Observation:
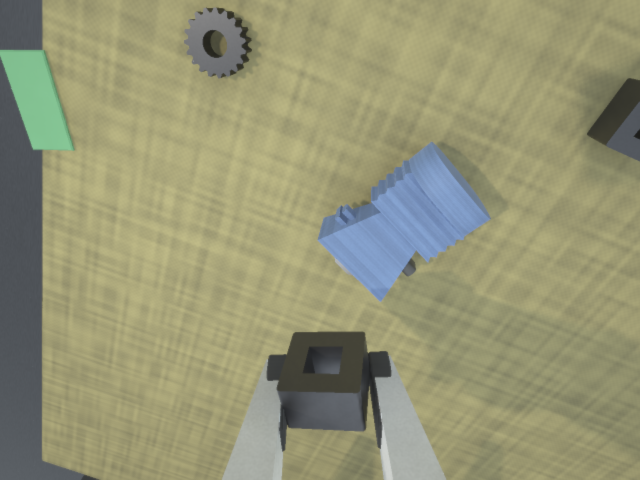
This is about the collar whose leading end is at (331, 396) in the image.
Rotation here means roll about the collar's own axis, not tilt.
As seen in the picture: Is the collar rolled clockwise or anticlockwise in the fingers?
clockwise
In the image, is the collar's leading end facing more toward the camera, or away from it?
away
